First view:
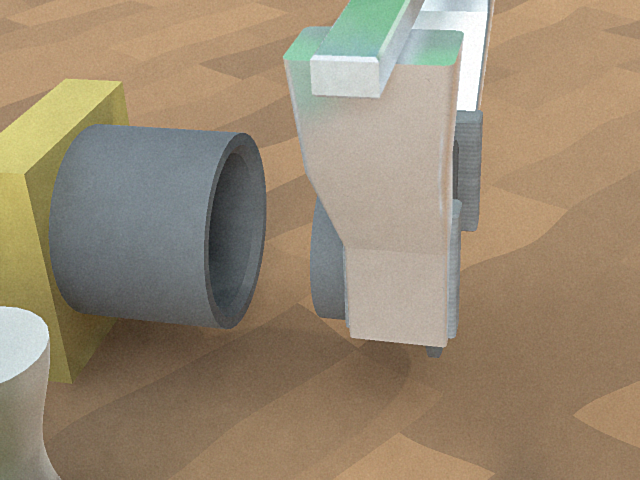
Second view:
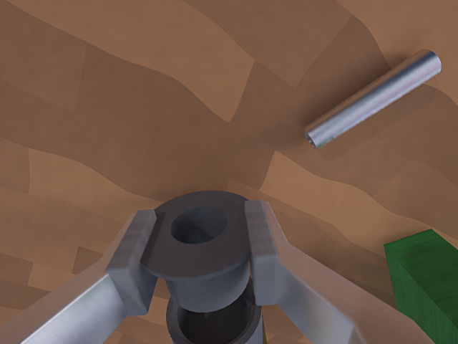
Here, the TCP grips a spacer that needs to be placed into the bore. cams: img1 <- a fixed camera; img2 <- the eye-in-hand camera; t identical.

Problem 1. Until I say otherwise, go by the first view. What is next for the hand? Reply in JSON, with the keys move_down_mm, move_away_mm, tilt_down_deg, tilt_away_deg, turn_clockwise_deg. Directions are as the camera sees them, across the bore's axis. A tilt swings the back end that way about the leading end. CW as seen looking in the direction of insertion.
{"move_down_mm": -0.1, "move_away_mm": 0.2, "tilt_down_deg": 0, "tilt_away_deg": 0, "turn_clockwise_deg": 0}
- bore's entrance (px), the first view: [238, 231]
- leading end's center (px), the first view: [328, 239]
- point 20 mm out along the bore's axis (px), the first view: [320, 238]
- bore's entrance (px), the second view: [213, 302]
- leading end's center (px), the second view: [208, 271]
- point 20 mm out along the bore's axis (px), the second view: [208, 274]
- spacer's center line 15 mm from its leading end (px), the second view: [203, 246]
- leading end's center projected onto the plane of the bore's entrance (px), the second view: [214, 302]
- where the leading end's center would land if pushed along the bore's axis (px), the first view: [237, 231]
